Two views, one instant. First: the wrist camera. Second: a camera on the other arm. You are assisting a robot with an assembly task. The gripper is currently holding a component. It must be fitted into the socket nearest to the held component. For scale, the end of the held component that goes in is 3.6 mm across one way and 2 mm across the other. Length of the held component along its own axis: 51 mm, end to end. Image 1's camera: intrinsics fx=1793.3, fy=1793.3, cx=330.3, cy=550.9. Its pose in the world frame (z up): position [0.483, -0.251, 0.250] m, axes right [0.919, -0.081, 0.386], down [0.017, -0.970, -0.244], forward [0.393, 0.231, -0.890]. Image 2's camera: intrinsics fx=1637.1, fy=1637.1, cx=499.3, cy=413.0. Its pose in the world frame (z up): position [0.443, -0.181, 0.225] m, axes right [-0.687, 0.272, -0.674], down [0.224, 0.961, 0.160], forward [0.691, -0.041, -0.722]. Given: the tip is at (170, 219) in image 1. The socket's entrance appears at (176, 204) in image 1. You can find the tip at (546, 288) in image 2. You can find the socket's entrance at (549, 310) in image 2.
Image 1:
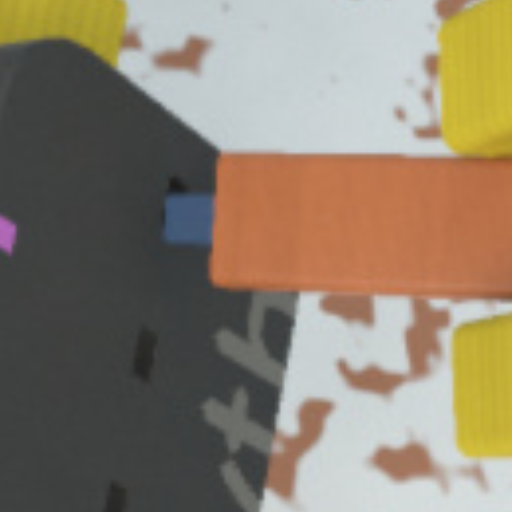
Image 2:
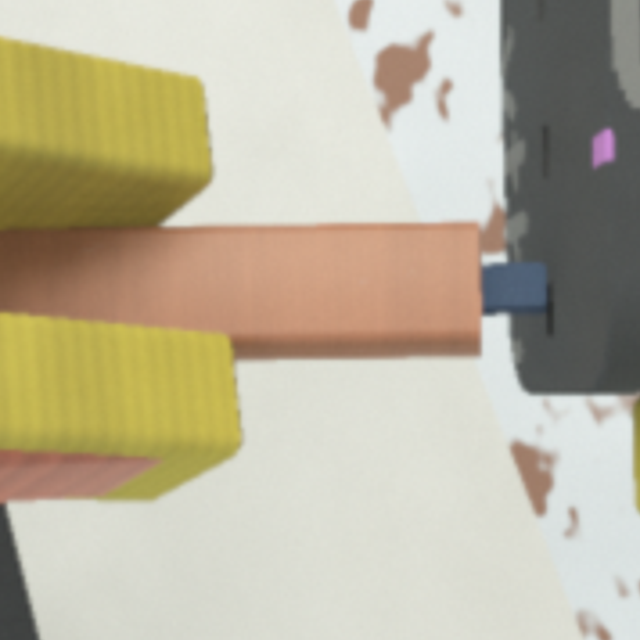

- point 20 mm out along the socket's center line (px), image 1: (403, 186)
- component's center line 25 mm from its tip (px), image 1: (485, 229)
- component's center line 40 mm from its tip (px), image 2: (21, 296)
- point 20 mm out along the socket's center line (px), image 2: (286, 316)
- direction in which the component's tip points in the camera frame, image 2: [1.00, -0.01, -0.01]
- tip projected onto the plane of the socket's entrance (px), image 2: (551, 288)
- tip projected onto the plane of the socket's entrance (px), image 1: (166, 219)
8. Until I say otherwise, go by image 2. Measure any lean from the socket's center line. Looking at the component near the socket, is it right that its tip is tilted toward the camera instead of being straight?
Yes
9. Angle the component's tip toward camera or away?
away
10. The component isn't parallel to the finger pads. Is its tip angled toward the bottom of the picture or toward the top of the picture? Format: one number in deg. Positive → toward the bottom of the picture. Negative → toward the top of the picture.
+8
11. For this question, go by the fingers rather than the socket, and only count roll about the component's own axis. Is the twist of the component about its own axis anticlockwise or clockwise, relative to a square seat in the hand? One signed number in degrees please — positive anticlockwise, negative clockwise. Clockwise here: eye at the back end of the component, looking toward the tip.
+1
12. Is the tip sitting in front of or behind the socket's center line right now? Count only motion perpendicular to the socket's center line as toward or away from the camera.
in front
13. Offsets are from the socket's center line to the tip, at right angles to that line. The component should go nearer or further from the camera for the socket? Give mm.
Further, 0.7 mm.
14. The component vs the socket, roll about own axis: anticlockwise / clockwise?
anticlockwise
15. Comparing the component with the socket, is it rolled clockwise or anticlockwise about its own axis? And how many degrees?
anticlockwise, 17°
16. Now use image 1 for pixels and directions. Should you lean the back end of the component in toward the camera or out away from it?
toward
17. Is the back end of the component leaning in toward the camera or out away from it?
away
